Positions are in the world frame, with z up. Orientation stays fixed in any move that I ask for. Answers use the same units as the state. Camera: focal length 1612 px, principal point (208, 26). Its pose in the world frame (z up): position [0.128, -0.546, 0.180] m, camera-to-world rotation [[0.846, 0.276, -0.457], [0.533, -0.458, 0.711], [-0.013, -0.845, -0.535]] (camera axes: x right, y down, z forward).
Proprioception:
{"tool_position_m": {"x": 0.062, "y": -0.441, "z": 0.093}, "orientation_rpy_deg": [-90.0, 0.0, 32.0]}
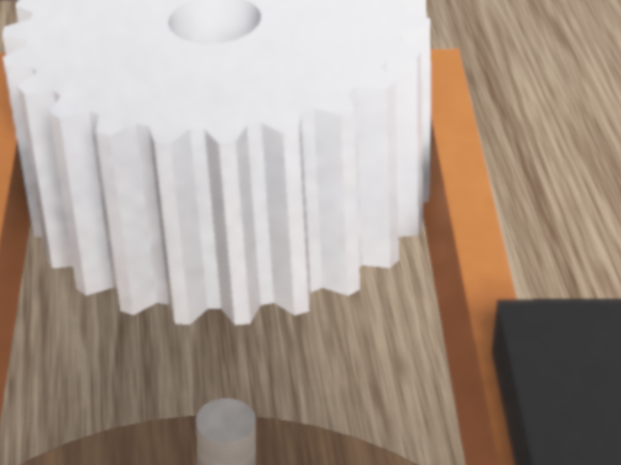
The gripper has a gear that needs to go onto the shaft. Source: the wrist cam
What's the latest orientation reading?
[-90.0, 0.0, 32.0]
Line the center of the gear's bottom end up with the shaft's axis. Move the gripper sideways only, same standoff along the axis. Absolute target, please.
{"x": 0.063, "y": -0.444, "z": 0.093}
